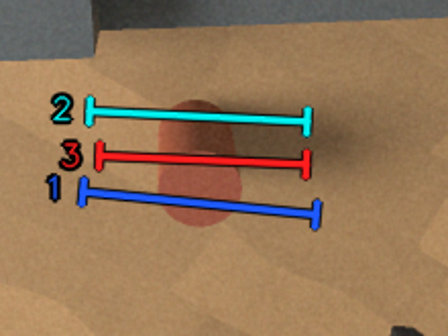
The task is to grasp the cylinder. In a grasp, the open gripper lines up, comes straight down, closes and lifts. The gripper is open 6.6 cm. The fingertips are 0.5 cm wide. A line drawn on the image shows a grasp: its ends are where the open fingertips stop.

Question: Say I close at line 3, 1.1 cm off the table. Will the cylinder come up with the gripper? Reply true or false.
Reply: true
